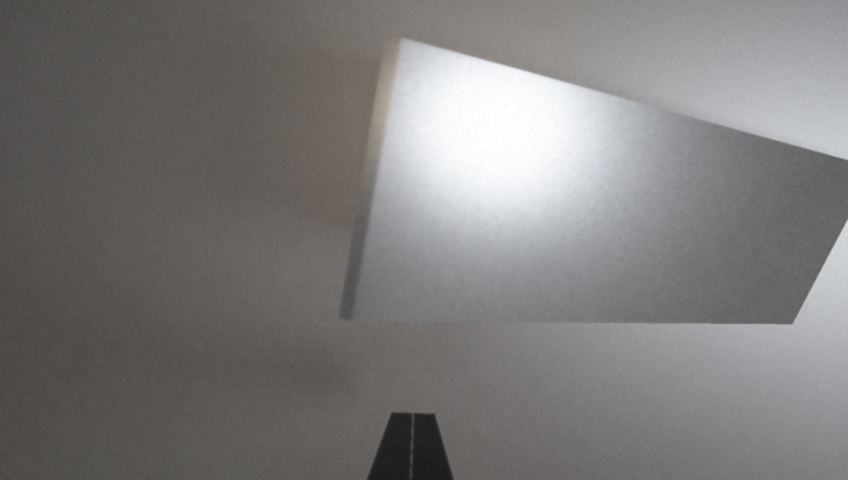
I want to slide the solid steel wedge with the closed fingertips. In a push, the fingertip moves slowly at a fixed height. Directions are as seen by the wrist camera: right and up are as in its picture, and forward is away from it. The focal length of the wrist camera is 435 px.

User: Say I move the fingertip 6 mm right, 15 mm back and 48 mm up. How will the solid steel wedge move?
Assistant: It slides, and turns clockwise by about 20° (seen from above).

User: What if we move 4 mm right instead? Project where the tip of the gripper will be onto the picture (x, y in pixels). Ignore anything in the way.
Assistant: (428, 434)
